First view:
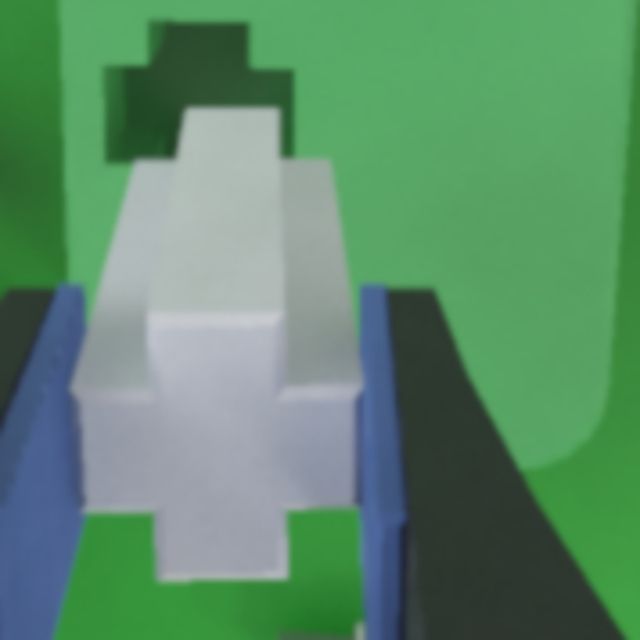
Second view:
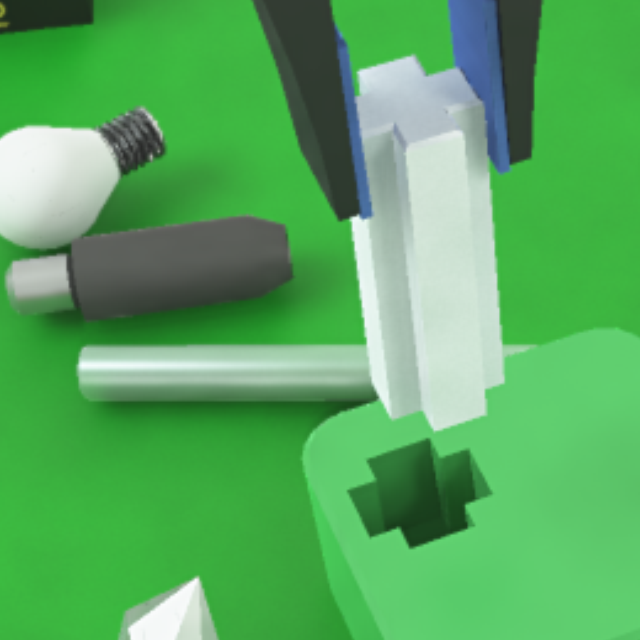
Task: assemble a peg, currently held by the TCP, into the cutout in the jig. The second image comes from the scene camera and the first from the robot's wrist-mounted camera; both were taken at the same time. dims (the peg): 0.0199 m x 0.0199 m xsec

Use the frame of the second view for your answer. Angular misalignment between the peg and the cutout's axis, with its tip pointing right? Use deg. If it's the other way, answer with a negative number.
-2
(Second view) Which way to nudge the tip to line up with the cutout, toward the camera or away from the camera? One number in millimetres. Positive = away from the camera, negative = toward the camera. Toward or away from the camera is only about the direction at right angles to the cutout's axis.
+1
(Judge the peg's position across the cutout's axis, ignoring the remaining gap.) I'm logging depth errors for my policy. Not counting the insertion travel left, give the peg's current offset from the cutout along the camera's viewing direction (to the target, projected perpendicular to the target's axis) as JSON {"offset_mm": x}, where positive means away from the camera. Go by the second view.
{"offset_mm": -1}
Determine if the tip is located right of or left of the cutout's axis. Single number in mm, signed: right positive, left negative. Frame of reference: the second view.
+6
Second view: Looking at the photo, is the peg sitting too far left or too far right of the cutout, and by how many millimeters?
Too far right, 6 mm
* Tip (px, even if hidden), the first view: (234, 201)
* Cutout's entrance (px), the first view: (199, 117)
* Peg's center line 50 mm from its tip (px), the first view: (222, 386)
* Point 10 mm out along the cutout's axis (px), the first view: (193, 136)
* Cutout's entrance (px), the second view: (419, 492)
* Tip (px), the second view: (438, 385)
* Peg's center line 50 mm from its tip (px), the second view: (415, 160)
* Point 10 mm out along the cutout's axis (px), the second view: (413, 454)
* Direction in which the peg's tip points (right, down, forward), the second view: [-0.02, 0.65, 0.76]
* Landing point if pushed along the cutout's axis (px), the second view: (455, 492)
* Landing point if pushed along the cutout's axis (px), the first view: (245, 140)
